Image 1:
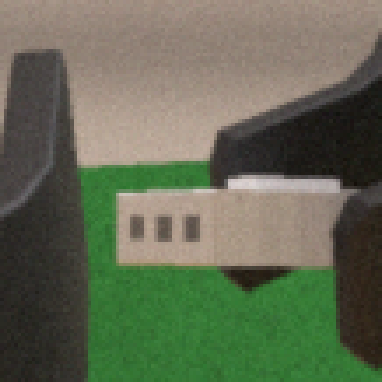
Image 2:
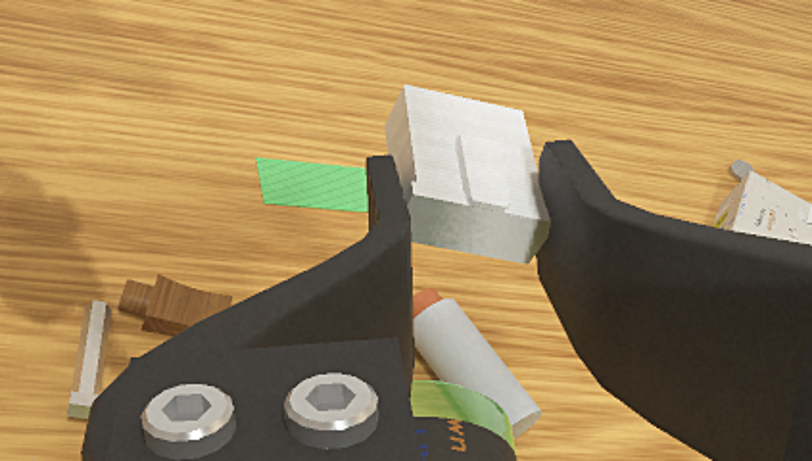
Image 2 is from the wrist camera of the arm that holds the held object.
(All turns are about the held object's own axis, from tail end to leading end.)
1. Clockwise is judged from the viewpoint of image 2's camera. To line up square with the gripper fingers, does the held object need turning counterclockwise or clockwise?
Counterclockwise
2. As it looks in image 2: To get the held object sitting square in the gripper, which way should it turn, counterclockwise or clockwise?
Counterclockwise
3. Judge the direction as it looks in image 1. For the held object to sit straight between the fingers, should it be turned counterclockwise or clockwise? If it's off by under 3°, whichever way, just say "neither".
Clockwise
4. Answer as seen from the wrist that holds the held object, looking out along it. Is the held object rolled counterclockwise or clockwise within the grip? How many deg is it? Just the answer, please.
Clockwise, 20°
